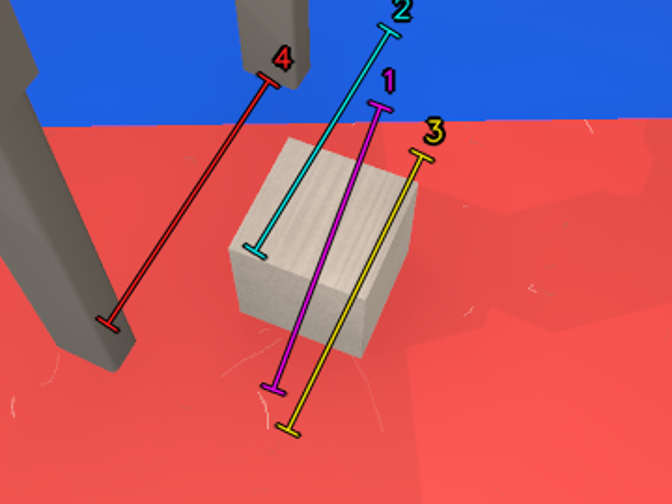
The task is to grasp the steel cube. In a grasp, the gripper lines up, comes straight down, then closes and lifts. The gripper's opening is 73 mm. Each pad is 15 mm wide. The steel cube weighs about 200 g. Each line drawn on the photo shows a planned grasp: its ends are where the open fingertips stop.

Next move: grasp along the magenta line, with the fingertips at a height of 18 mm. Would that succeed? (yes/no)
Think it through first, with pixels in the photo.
Open fingertips: (273, 389) and (380, 106)
Way in: clear.
The fingers overlap it by 11 mm from their tips.
Width at the pads: 29 mm
Once gripped, the pads press on it head-on.
Weight: about 200 g
Center of mass: (325, 249), 1 mm horizontally from the middle of where it's gripped
The pads can hold that.
Answer: yes
